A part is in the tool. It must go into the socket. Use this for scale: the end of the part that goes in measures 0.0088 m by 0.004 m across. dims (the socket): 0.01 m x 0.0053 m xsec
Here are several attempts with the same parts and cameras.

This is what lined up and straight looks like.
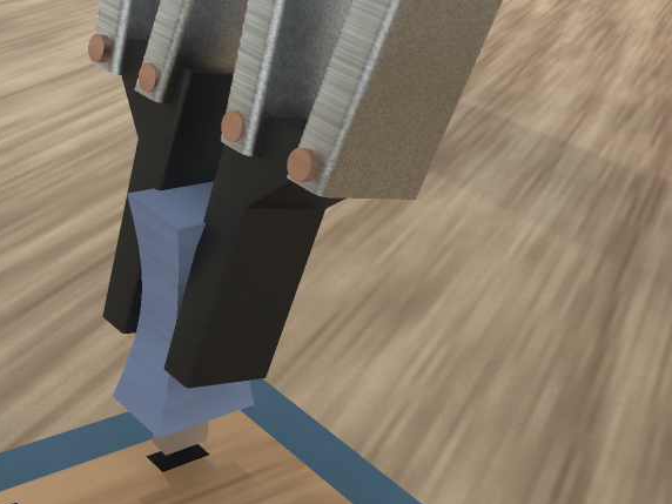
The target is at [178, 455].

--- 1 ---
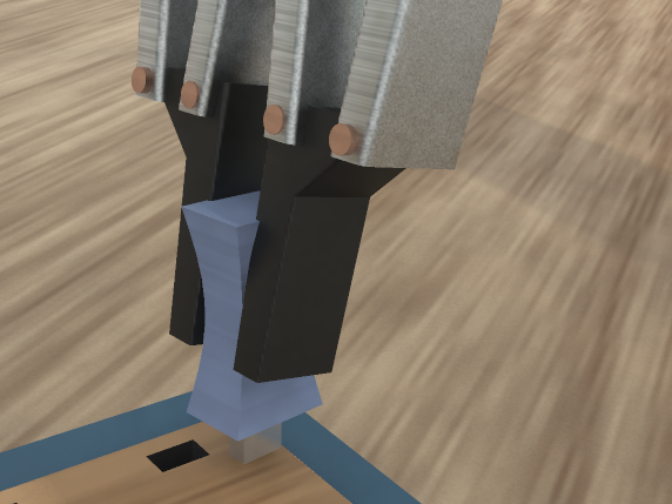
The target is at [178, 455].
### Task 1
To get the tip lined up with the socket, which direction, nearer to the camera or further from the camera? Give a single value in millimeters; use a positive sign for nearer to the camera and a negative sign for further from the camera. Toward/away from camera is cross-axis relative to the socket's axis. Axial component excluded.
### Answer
+2.7
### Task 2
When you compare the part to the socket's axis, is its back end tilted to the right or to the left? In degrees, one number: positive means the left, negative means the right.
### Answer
+6.9
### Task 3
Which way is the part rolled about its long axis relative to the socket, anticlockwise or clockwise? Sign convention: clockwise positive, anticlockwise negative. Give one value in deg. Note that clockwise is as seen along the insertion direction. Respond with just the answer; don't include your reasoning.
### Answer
-2.9
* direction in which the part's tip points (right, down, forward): [-0.03, 0.93, 0.35]

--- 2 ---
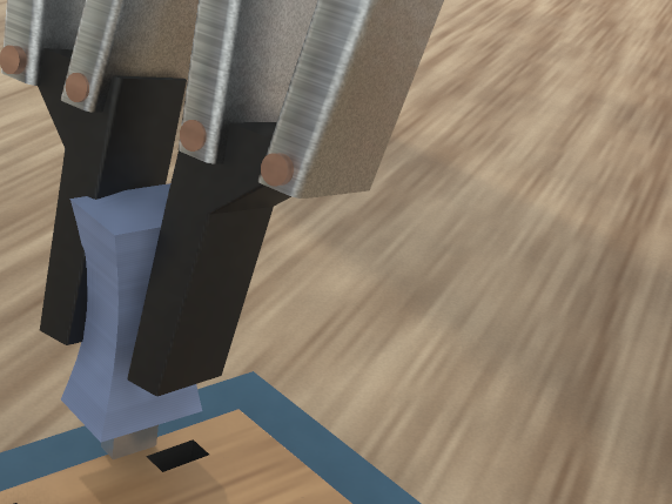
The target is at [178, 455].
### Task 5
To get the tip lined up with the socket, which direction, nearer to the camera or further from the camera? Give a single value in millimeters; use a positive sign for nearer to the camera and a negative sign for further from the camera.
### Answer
+1.3
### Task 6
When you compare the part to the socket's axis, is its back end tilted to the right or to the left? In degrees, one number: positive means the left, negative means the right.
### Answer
0.0
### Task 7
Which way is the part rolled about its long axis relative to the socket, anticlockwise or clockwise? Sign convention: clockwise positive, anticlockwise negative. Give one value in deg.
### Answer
+2.1
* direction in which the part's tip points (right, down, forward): [-0.16, 0.88, 0.44]

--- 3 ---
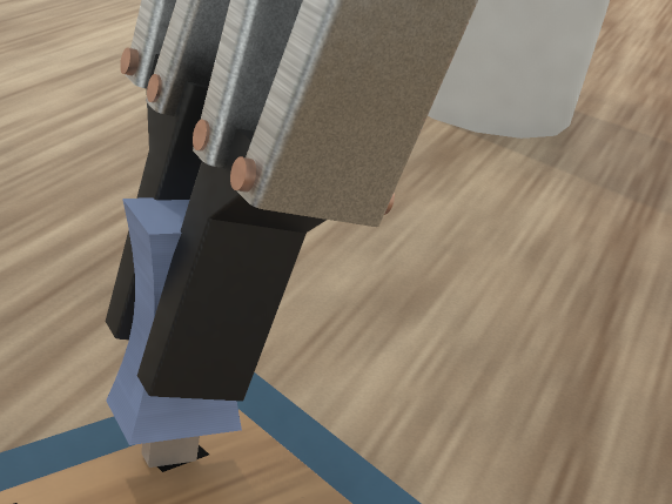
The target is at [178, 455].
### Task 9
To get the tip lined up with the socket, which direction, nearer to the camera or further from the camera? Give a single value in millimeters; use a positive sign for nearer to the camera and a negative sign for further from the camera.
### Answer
-1.4
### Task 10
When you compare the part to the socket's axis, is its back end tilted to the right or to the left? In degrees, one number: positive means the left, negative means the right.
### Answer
-0.5
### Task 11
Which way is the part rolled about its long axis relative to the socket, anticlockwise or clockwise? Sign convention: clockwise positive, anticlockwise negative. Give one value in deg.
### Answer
+15.6
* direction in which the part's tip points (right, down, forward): [-0.16, 0.90, 0.41]

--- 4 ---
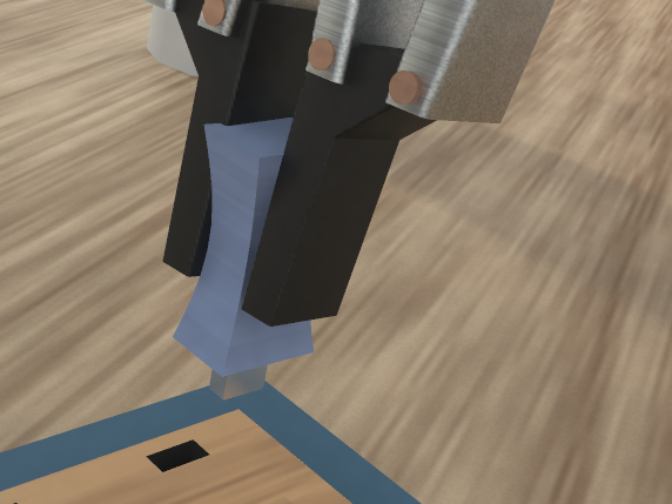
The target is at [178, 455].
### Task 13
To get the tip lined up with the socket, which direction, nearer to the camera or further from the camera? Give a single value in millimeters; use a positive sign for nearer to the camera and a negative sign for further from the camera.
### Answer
+1.3
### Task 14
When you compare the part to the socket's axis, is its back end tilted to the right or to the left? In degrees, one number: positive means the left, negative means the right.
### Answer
-2.4
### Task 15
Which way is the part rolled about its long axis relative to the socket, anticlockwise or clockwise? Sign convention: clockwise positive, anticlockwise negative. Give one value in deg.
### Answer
-0.3
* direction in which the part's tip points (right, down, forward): [-0.19, 0.89, 0.41]

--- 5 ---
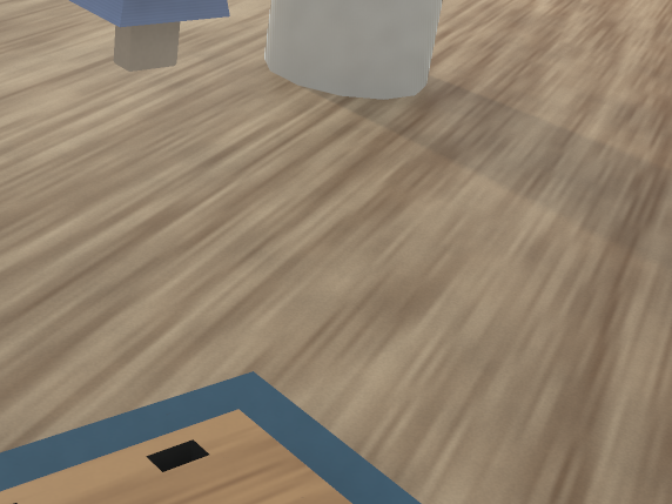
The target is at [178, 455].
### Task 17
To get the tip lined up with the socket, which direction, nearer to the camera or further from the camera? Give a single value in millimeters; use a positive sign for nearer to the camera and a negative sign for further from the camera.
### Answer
+6.3
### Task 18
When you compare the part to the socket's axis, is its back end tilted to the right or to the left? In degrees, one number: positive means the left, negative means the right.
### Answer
+0.3
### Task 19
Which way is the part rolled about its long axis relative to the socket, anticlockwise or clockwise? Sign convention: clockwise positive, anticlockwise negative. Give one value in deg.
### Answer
-2.2
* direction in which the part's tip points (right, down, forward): [-0.15, 0.87, 0.46]

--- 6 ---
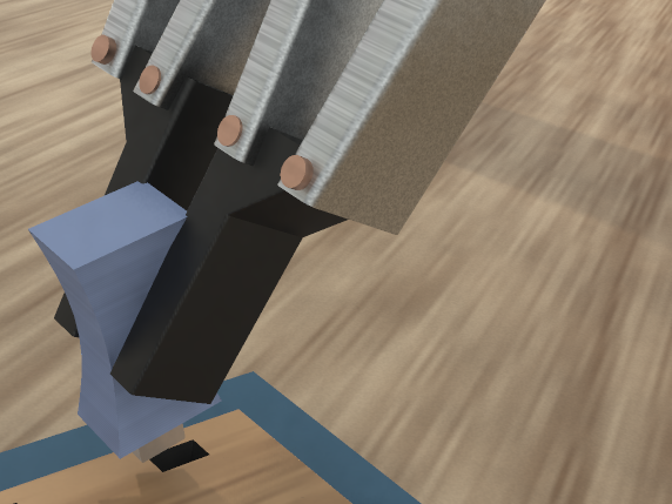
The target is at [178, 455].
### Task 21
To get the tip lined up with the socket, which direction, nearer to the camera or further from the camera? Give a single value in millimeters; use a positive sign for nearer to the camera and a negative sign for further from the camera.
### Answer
-2.5
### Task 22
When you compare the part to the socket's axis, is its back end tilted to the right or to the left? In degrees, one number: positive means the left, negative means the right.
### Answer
+12.4
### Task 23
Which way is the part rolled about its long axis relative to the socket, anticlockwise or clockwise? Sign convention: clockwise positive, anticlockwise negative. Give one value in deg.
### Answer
+1.5
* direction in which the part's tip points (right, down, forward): [0.05, 0.80, 0.60]

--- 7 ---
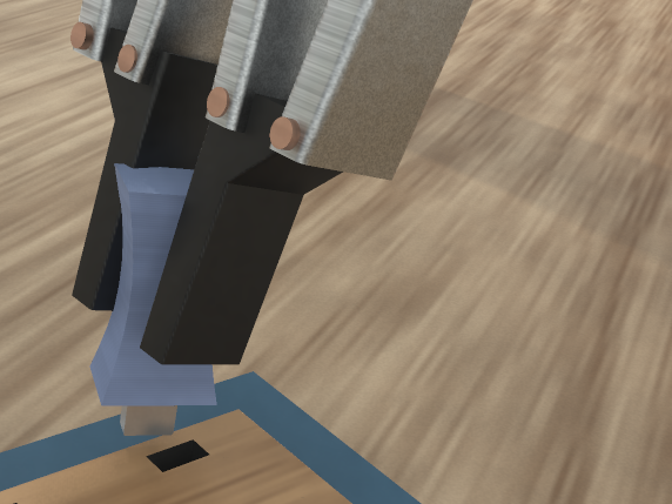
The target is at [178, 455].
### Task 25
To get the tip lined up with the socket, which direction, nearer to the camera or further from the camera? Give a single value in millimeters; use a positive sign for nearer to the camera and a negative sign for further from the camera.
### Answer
+3.2
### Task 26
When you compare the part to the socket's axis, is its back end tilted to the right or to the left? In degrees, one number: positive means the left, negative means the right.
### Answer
-2.6
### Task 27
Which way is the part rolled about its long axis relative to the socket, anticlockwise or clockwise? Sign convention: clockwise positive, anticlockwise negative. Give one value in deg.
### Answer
+22.9
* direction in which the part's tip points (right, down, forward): [-0.19, 0.92, 0.35]
